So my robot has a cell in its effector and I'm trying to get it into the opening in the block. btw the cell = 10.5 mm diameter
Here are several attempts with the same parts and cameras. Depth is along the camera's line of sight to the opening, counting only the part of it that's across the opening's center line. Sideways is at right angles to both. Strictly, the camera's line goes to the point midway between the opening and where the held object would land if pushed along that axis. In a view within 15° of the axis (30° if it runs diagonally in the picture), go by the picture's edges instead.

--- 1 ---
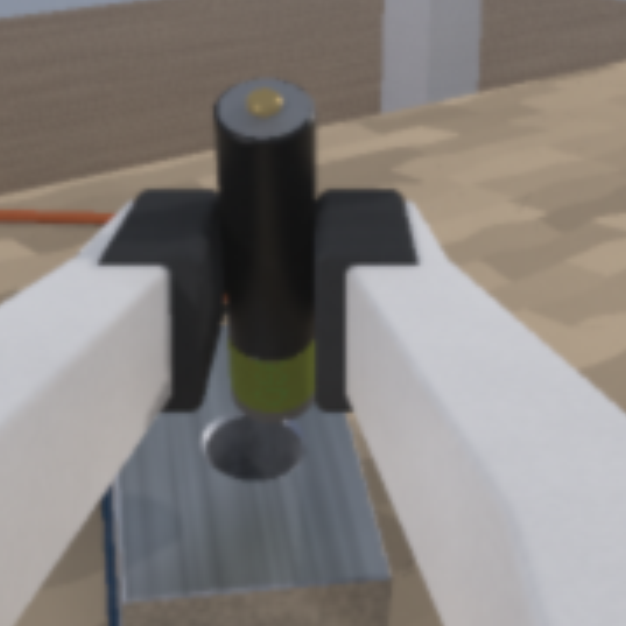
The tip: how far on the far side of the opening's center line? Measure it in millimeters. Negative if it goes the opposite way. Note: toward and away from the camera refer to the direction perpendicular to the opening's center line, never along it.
-2
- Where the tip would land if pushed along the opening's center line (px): [271, 458]
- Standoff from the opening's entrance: 10 mm

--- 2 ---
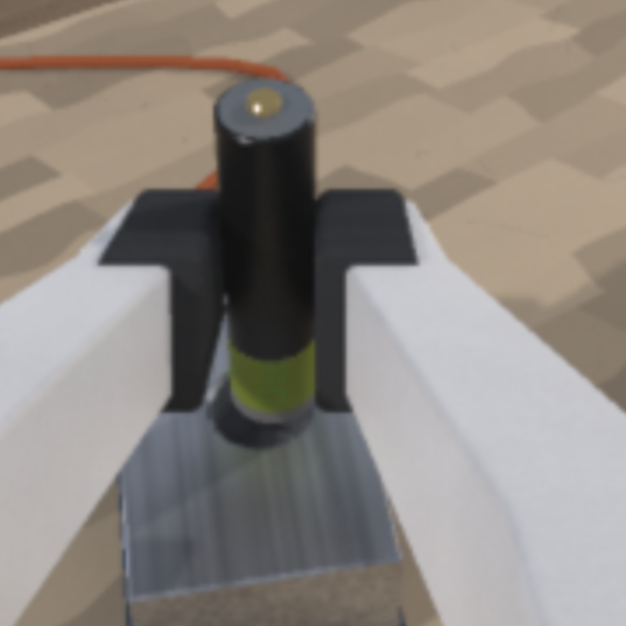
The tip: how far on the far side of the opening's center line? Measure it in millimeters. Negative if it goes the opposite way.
0
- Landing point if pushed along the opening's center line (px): [275, 402]
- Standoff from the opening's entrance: 2 mm

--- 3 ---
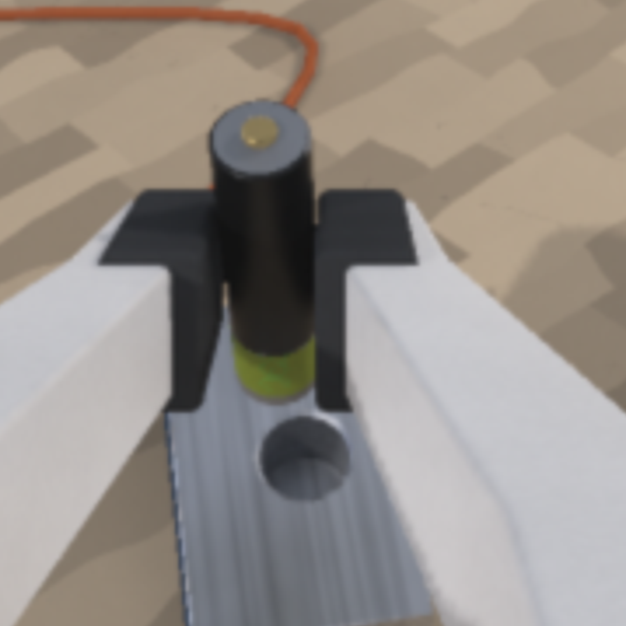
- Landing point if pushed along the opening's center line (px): [282, 455]
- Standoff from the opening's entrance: 22 mm

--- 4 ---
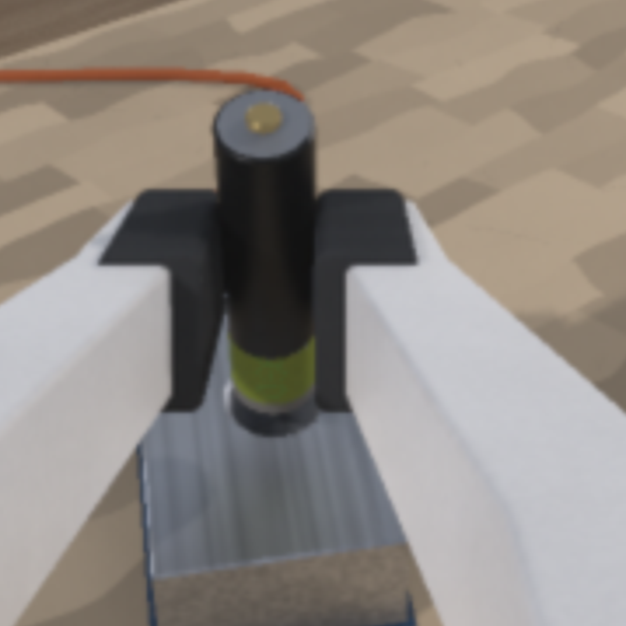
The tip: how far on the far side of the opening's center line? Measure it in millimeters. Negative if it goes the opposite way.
-5
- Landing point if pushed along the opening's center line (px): [276, 425]
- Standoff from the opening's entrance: 9 mm

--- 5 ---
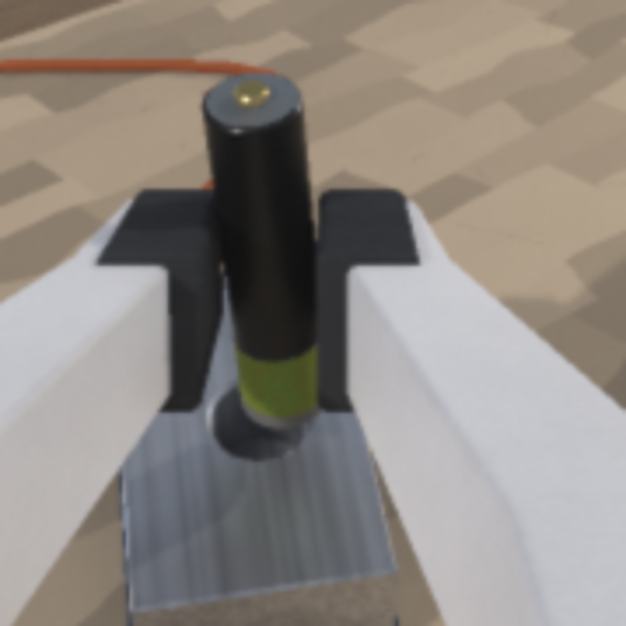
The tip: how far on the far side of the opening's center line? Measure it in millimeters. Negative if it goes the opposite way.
-3
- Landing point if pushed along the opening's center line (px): [286, 432]
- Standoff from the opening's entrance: 7 mm

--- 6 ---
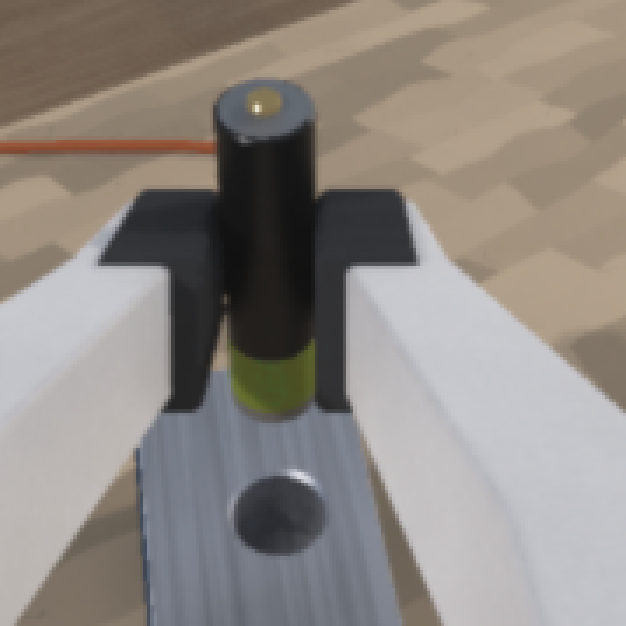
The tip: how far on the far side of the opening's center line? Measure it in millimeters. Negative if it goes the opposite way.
0
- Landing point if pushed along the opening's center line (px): [278, 511]
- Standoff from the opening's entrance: 24 mm

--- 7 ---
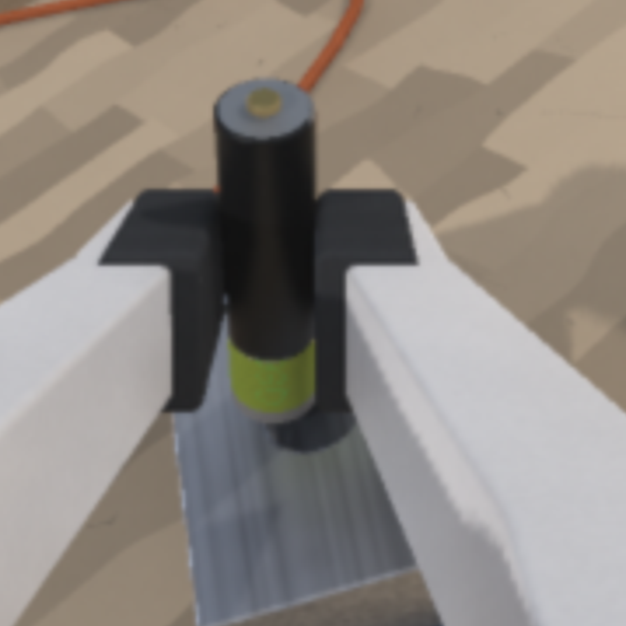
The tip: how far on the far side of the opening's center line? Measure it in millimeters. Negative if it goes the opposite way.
2
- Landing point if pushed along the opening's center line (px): [280, 401]
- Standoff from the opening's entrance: 3 mm

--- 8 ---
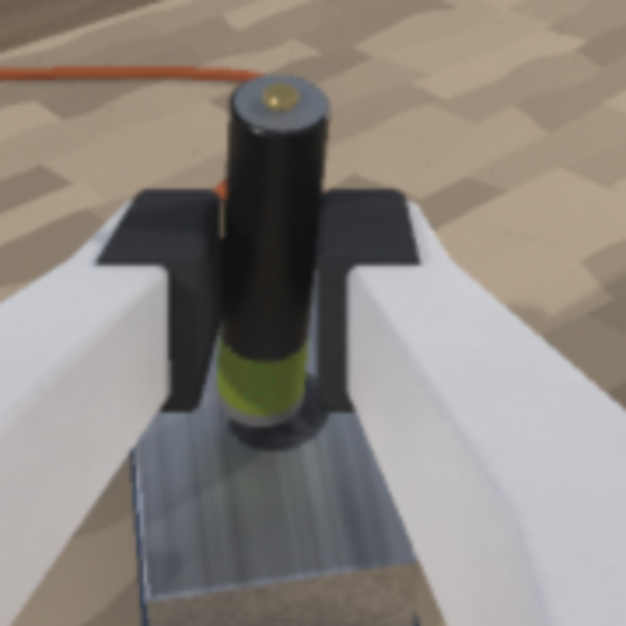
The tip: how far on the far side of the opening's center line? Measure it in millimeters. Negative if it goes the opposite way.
-1
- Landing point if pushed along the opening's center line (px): [260, 413]
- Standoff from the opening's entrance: 3 mm
